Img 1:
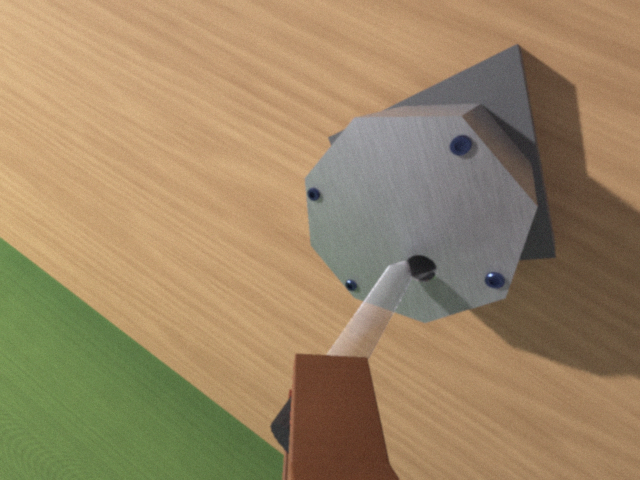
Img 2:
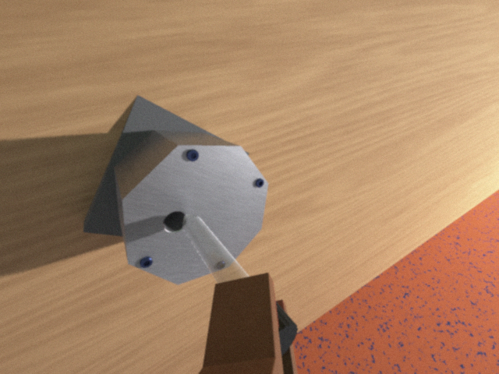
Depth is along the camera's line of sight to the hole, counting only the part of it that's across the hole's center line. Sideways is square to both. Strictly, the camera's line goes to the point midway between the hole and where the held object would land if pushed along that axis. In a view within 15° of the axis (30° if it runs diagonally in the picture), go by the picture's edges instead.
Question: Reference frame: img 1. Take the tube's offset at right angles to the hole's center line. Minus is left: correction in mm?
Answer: 7 mm
